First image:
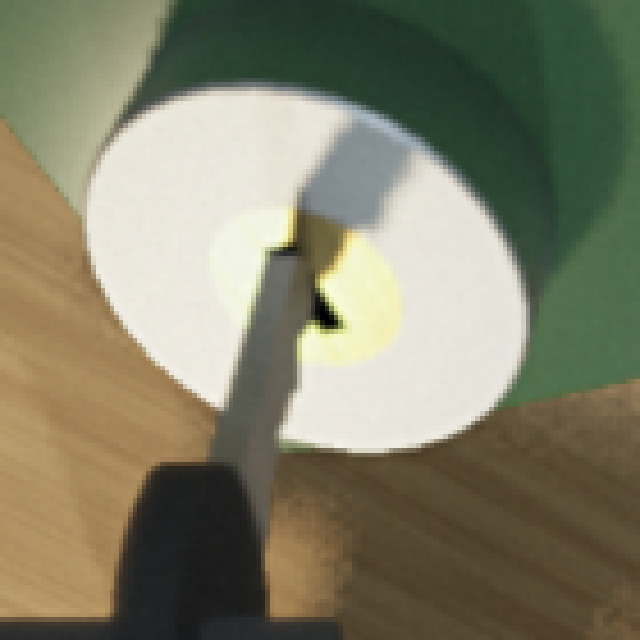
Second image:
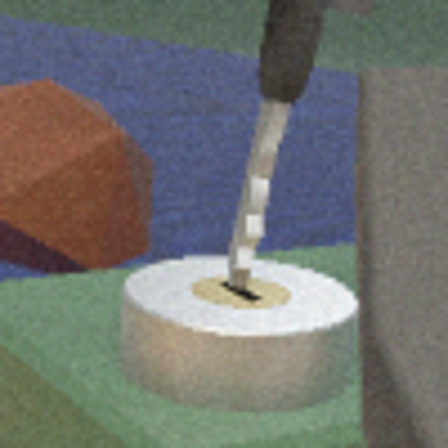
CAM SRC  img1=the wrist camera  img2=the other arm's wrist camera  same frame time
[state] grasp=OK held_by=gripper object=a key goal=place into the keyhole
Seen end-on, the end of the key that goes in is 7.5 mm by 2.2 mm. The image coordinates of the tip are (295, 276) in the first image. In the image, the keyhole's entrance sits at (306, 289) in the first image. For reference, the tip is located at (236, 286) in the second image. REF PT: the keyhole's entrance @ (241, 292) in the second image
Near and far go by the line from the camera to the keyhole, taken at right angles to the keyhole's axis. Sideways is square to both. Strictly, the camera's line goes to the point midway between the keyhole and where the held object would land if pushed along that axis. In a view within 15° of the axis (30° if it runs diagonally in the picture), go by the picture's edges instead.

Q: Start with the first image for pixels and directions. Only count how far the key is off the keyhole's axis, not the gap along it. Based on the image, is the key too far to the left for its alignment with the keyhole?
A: Yes

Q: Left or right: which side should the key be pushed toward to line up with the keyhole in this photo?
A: right
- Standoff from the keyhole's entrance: 0.4 mm
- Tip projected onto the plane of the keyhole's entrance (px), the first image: (296, 273)
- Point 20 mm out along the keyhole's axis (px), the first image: (219, 498)

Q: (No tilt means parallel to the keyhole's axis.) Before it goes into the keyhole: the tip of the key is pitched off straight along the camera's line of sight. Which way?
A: Away from the lens

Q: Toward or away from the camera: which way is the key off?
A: Toward the camera
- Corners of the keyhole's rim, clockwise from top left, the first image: (260, 247), (291, 239), (352, 329), (321, 336)

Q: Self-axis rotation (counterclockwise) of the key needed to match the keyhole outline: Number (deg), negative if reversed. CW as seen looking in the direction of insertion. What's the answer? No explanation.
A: 23.2
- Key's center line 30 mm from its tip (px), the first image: (216, 587)
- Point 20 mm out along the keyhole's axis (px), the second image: (253, 145)
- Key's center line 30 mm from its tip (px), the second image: (283, 65)

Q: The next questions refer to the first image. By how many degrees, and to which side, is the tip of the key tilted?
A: 5.3° to the left
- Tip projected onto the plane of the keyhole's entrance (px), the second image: (236, 288)

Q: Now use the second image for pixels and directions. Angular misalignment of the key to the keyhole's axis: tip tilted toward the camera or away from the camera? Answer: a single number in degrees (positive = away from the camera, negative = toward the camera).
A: -5.9

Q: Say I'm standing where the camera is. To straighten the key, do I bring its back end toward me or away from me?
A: Toward
